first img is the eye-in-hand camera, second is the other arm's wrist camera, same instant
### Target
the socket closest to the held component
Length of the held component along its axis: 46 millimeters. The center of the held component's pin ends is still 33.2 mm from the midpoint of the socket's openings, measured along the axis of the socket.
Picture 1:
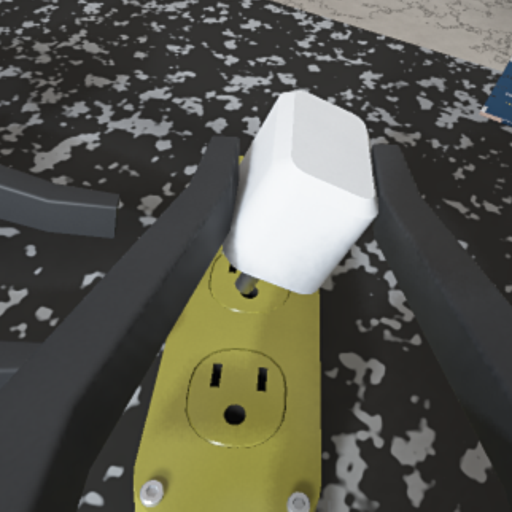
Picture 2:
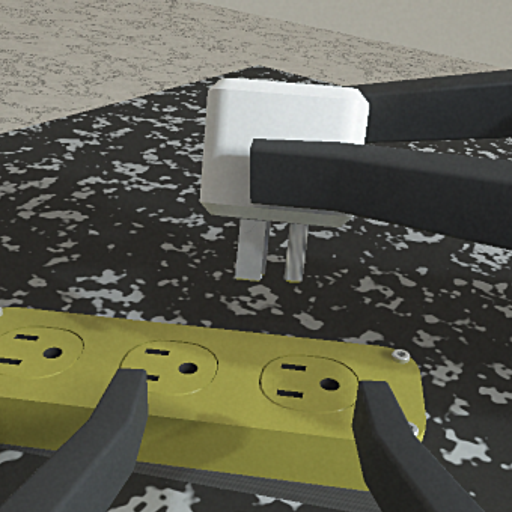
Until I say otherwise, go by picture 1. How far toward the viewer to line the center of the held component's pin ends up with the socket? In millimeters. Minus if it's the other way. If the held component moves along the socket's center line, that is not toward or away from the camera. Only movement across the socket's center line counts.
13.2
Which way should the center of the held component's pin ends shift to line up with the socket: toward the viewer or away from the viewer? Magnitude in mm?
toward, 13.2 mm
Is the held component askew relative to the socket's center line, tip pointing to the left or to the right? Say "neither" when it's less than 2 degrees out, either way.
left
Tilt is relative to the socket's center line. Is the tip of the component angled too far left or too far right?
Too far left
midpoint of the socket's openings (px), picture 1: (237, 394)
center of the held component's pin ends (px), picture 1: (245, 269)
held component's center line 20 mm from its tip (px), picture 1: (279, 218)
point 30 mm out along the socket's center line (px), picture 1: (244, 319)
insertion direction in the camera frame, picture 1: [-0.11, 0.84, 0.53]
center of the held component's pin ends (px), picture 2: (270, 278)
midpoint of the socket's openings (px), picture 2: (309, 382)
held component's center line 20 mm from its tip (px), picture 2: (278, 199)
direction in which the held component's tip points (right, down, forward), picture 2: [-0.09, 0.96, 0.27]
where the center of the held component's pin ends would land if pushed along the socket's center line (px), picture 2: (263, 379)
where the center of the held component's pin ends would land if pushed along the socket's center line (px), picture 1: (237, 351)
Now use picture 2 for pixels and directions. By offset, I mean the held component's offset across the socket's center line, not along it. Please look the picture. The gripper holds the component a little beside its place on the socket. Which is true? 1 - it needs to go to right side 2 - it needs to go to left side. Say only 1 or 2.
1
